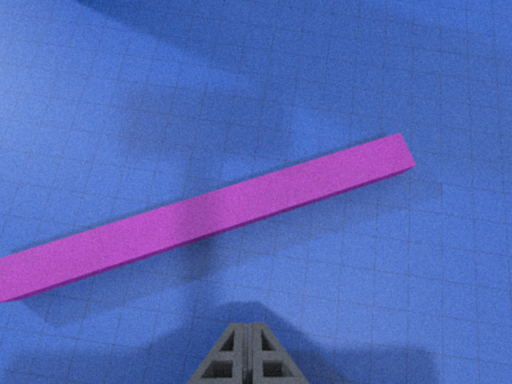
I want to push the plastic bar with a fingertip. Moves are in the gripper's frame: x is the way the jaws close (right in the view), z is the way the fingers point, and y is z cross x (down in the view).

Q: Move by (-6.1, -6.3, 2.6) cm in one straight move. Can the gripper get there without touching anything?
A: Yes
